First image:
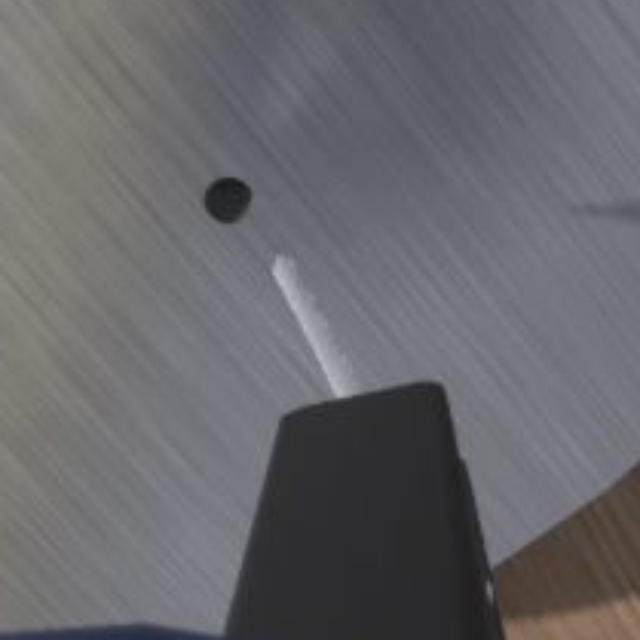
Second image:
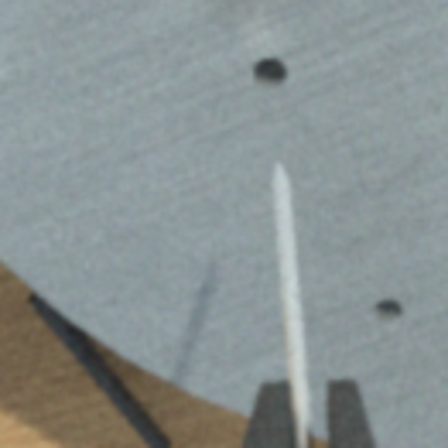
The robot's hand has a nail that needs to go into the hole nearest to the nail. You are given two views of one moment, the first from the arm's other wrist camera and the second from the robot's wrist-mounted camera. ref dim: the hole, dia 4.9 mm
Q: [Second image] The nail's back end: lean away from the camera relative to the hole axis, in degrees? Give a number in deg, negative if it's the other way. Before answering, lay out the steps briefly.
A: If it were straight, the nail would be seen about 32° from end-on
It's seen about 44° from end-on
Its back end leans 44 - 32 = 12° away from the camera, so its tip points towards the camera
Answer: +12
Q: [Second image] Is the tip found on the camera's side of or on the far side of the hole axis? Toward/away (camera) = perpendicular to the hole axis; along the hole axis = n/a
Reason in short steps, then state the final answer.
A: The second image: tip at (278, 163), hole at (269, 73)
The first image: tip at (278, 255), hole at (228, 200)
Let g be the gap along the axis, d the offset away from the second image's camera, and s the offset to the right in the second image
s ≈ -0.2 mm
In the second image it looks 11.7 mm out along the axis: 0.47 g + 0.88 d = 11.7
In the first image it looks 4.9 mm out along the axis: 0.4 g - 0.32 d - 0.86 s = 4.9
Solving: g = 15.7 mm, d = 4.9 mm
Answer: far side
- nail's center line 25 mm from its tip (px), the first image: (338, 369)
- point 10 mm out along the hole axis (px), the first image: (227, 243)
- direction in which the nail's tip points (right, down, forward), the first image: [-0.16, -0.45, 0.88]
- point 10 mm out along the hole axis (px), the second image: (273, 109)
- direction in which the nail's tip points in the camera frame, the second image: [-0.12, -0.77, 0.63]
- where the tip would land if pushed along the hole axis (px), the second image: (272, 104)
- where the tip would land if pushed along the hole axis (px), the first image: (277, 187)
